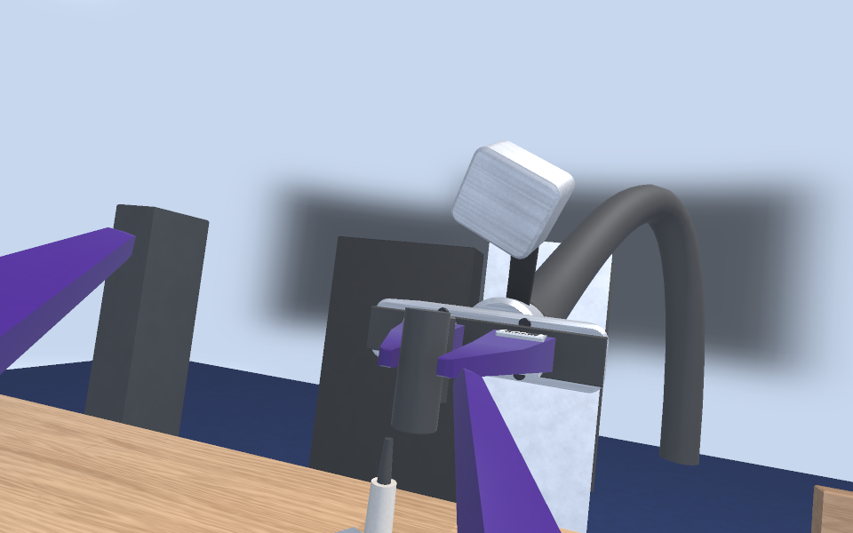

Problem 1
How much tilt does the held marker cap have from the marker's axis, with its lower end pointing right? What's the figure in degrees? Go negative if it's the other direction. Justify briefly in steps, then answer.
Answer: Lower end at [413, 427]
30 mm back along its center line: [427, 311]
If it were straight, that would be at [427, 311]
The difference has a component of 0.6 px right
At about 3.85 px/mm, that's 0.6 / 3.85 = 0.2 mm
Its tail end leans asin(0.2 / 30) = 0° that way
Final answer: 0
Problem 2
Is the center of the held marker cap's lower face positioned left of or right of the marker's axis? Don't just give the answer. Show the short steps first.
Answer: Lower end at [413, 427], marker at [389, 438]
Gap along the axis ≈ 4.1 mm
Pushed straight on, it lands at [411, 444]
Its miss has a component of 23.3 px right
Scale that way ≈ 3.88 px/mm
Offset = 23.3 / 3.88 = 6.0 mm
Final answer: Right
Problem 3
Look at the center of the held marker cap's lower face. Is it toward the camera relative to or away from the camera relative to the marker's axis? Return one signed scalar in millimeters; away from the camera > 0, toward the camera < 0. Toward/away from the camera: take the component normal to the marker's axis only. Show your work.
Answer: Lower end at [413, 427], marker at [389, 438]
Gap along the axis ≈ 4.1 mm
Pushed straight on, it lands at [411, 444]
Its miss has a component of 2.7 px toward the camera
Scale that way ≈ 1.19 px/mm
Offset = 2.7 / 1.19 = 2.3 mm
Final answer: -2.3
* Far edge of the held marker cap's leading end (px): [414, 421]
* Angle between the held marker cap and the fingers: 90°
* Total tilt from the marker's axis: 0°
